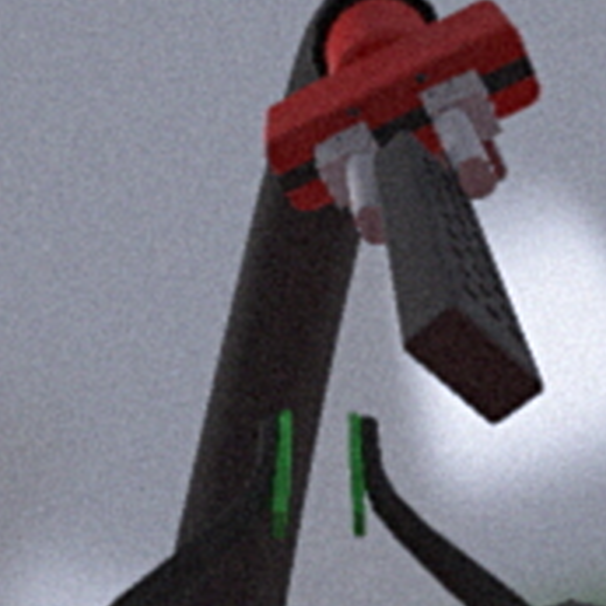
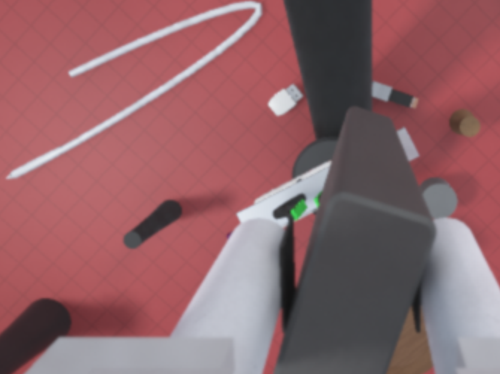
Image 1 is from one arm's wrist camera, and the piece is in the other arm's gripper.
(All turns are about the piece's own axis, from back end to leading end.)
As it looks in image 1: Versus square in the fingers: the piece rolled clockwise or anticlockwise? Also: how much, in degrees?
Anticlockwise, 18°
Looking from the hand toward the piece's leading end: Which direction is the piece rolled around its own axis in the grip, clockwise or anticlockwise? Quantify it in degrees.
Clockwise, 18°
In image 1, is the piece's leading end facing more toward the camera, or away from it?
Toward
